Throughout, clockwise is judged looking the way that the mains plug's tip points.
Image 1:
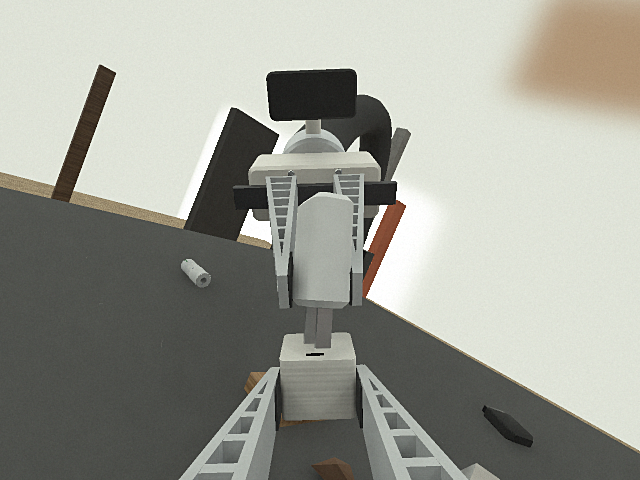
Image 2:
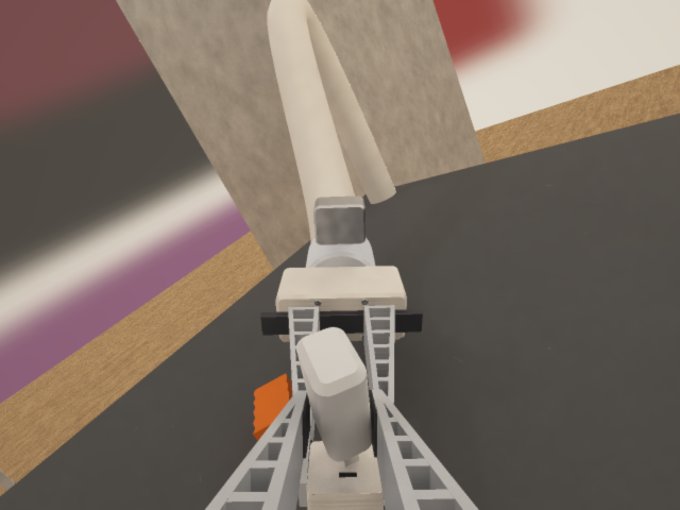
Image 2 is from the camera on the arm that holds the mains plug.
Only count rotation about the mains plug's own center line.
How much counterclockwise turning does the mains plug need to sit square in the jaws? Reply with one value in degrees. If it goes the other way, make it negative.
-22.2
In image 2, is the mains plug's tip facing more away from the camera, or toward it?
Away
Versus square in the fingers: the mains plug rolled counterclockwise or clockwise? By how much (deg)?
Counterclockwise, 22.2°
